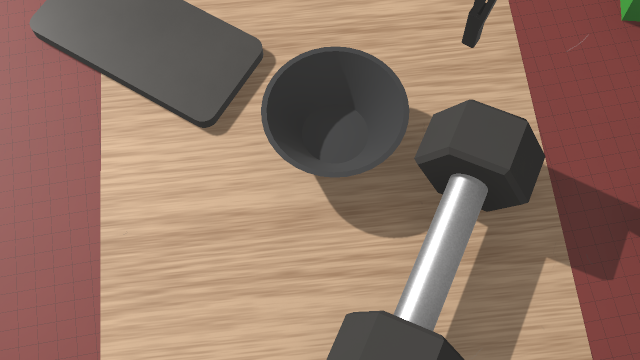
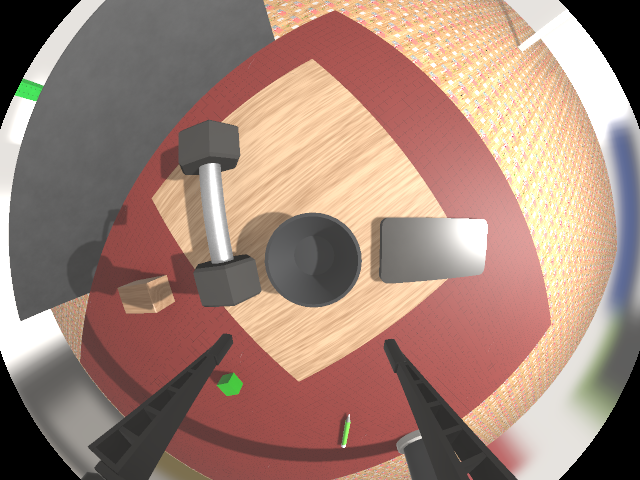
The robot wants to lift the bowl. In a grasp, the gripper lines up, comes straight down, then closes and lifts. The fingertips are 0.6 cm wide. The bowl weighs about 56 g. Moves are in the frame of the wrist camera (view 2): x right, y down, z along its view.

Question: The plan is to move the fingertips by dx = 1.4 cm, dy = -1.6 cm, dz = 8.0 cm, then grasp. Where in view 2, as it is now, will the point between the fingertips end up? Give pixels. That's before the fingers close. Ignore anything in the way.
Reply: (324, 294)

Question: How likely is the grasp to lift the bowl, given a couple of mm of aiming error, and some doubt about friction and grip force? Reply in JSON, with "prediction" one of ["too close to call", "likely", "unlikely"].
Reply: {"prediction": "unlikely"}

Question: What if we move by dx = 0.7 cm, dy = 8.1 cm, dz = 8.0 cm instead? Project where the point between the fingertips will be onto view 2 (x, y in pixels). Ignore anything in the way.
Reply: (317, 372)

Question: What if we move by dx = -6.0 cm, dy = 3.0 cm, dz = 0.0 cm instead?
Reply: (231, 372)
